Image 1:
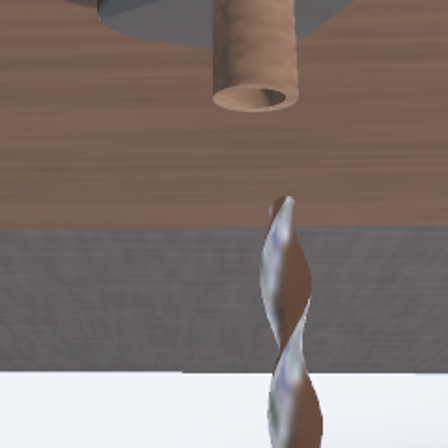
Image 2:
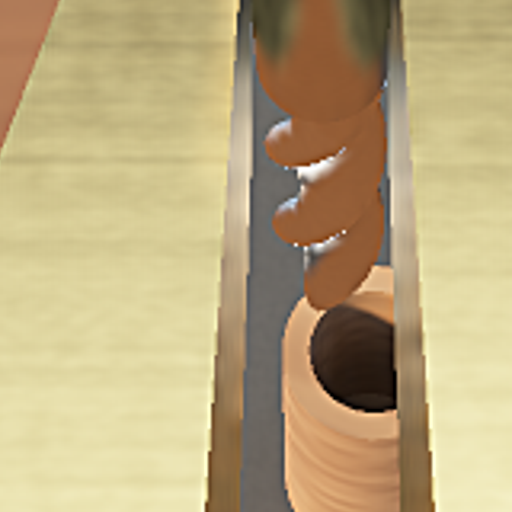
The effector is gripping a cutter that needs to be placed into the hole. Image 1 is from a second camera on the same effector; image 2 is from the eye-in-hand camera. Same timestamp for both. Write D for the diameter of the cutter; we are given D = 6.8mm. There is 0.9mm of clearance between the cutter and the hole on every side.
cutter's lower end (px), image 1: (281, 206)
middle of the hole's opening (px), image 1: (255, 98)
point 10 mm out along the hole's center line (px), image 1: (257, 168)
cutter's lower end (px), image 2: (329, 259)
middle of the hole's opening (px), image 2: (373, 351)
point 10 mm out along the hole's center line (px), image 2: (376, 292)
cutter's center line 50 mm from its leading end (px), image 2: (321, 10)
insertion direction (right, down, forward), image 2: [0.00, 0.55, 0.83]
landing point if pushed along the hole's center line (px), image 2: (328, 351)
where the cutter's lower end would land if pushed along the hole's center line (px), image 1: (276, 98)
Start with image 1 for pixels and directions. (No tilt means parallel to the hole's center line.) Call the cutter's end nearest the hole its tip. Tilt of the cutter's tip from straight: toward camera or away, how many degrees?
Away, 10°
